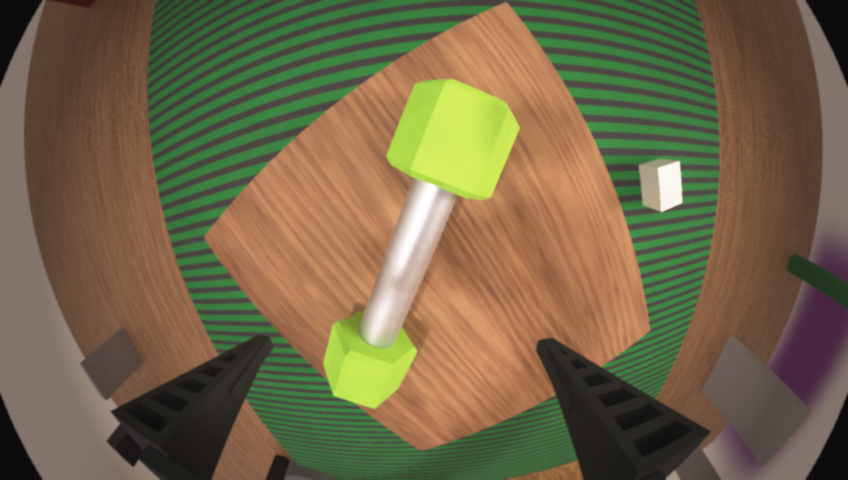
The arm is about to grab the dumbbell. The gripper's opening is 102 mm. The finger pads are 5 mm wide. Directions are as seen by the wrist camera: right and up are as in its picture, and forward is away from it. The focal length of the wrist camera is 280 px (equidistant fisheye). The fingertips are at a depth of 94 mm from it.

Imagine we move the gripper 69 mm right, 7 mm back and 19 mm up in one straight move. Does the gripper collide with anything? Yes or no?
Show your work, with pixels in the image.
Path of the gripper's tip: (398, 351) to (589, 296)
Height above the table: 87 mm to 87 mm
Nothing is in the way.
Answer: No

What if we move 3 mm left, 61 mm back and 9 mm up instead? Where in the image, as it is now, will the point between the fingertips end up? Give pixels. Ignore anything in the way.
(343, 444)

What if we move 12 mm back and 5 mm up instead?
(395, 352)

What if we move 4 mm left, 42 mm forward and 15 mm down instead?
(397, 346)

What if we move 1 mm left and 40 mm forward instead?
(404, 320)
